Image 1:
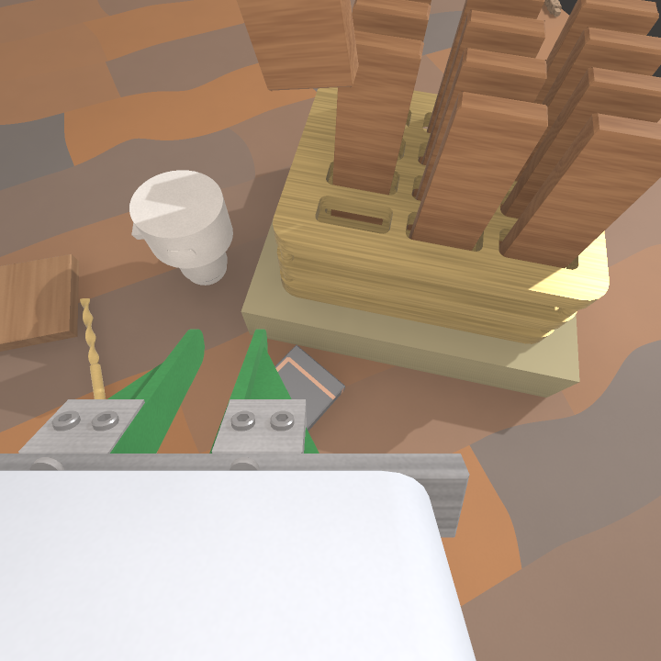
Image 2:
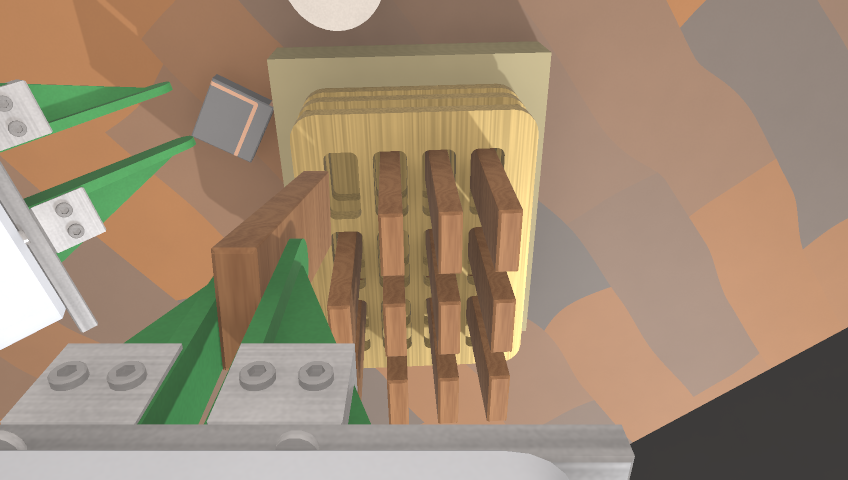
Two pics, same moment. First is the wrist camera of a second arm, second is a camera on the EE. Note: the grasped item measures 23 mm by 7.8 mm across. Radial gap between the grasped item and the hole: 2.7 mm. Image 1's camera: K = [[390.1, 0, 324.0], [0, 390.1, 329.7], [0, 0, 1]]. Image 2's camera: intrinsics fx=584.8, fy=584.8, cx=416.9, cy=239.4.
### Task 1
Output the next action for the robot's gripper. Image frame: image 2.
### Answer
Swing the grasped item's tail end 5.8 deg right and 11.8 deg farther from the camera, pivoting on its tip. Shift the grasped item 0.69 cm right and 1.36 cm farther from the camera. Then slide it straight in.
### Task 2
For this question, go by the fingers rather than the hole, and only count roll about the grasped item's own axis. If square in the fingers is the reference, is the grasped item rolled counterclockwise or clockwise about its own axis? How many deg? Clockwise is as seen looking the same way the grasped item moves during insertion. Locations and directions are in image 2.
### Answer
0.0 deg
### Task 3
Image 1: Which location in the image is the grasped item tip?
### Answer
(313, 80)
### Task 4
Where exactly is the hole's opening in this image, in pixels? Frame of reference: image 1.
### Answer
(354, 214)
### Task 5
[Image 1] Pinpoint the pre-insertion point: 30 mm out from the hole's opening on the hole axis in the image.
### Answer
(363, 147)
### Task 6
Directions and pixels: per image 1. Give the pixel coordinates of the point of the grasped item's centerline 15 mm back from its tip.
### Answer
(297, 15)
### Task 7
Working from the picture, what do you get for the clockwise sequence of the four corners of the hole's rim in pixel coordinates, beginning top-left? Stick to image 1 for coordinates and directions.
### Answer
(321, 194), (394, 207), (388, 235), (313, 220)
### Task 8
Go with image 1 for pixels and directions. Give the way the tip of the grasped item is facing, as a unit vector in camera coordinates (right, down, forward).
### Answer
[0.21, 0.41, 0.89]
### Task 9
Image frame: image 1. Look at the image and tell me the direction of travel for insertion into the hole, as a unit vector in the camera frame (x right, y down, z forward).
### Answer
[-0.02, 0.41, 0.91]
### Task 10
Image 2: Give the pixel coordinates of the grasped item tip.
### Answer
(317, 207)
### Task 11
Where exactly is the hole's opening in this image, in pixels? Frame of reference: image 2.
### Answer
(342, 186)
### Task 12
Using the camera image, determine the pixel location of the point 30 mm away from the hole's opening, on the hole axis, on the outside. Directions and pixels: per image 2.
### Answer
(336, 221)
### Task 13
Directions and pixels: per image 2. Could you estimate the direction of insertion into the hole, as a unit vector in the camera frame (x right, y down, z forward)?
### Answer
[-0.04, -0.48, 0.88]
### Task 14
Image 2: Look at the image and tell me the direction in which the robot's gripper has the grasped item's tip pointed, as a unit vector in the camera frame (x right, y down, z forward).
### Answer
[0.00, -0.27, 0.96]
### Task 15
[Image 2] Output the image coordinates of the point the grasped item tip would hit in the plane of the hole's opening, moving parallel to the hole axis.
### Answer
(331, 151)
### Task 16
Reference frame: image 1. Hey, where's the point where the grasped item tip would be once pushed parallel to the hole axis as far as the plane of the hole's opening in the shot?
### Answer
(313, 213)
